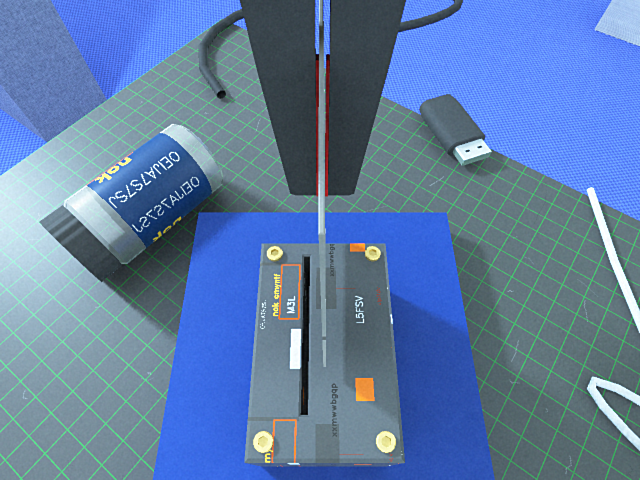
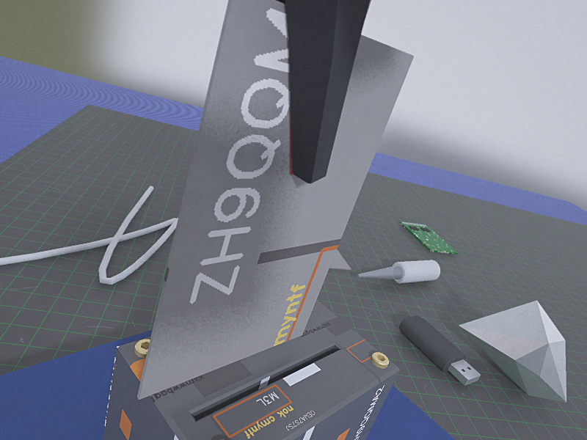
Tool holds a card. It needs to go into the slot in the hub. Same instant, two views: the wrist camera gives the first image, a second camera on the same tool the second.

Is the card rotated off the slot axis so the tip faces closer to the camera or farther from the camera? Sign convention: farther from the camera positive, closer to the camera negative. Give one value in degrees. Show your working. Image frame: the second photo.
Tip at [233, 361]
50 mm back along its center line: [288, 194]
If it were straight, that would be at [282, 193]
The difference has a component of 0.8 px farther from the camera
At about 1.56 px/mm, that's 0.8 / 1.56 = 0.5 mm
Its top leans asin(0.5 / 50) = 1° that way, so its tip points closer to the camera
Answer: -1
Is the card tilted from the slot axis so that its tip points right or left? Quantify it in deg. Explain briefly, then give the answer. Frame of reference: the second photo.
Tip at [233, 361]
50 mm back along its center line: [288, 194]
If it were straight, that would be at [282, 193]
The difference has a component of 6.0 px right
At about 4.46 px/mm, that's 6.0 / 4.46 = 1.3 mm
Its top leans asin(1.3 / 50) = 1° that way, so its tip points left
Answer: 1° left
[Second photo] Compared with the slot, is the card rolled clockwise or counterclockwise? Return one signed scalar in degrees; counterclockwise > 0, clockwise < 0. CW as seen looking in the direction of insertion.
0
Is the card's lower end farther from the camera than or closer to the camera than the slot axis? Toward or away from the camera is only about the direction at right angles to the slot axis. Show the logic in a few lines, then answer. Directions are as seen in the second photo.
The second photo: tip at [233, 361], slot at [277, 374]
The first photo: tip at [324, 286], slot at [305, 327]
Let g be the gap along the axis, d the offset away from the second photo's camera, and s the offset to the right in the second photo
s ≈ -12.8 mm
In the second photo it looks -0.9 mm out along the axis: 0.74 g + 0.67 d + 0.04 s = -0.9
In the first photo it looks 13.0 mm out along the axis: 0.31 g - 0.81 d - 0.5 s = 13.0
Solving: g = 5.1 mm, d = -6.2 mm
Answer: Closer
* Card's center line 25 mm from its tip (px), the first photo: [323, 254]
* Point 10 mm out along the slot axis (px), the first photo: [304, 317]
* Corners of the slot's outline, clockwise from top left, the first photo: [304, 255], [310, 255], [307, 414], [300, 414]
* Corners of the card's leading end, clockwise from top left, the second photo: [142, 395], [297, 335], [299, 336], [144, 398]
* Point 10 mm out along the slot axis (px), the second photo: [286, 348]
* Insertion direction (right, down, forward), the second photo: [-0.27, 0.88, 0.39]
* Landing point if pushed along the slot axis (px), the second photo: [228, 375]
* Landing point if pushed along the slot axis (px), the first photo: [324, 292]
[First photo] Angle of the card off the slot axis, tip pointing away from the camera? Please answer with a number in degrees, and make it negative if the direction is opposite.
1
